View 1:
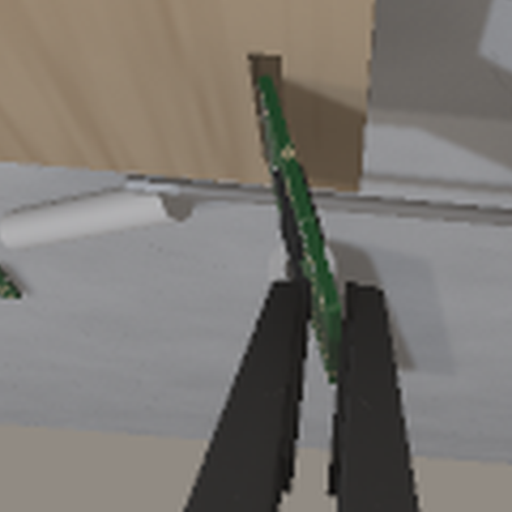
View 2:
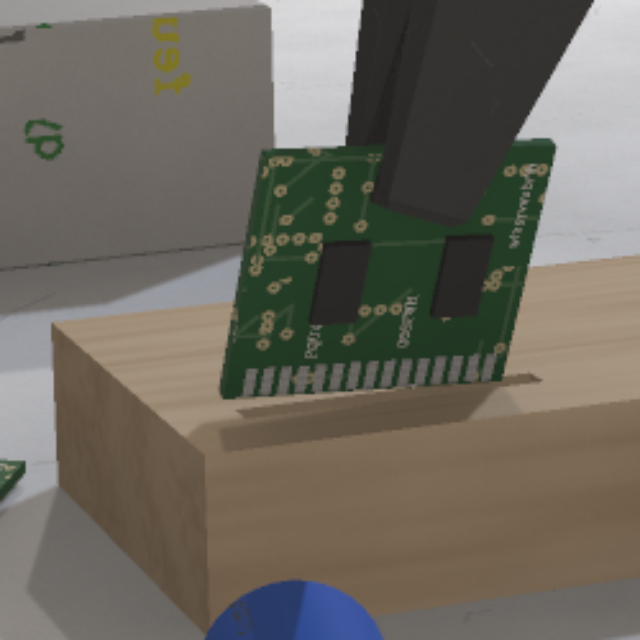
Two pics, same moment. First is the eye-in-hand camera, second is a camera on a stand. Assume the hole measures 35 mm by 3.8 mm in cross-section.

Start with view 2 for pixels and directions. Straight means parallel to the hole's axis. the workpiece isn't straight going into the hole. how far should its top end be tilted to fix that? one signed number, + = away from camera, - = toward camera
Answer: +18.5°
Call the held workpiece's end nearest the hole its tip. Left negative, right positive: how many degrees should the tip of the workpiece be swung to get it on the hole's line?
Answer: 10.6°
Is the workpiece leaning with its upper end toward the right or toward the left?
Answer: Its upper end is leaning toward the right.
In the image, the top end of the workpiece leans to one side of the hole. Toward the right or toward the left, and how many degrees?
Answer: Toward the right, 10.6°
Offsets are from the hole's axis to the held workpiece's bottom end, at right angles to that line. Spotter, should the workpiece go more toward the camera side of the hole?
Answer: No
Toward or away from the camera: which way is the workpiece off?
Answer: Toward the camera
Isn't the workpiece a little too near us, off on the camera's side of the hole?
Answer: Yes
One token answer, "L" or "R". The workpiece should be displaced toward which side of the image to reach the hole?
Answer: R
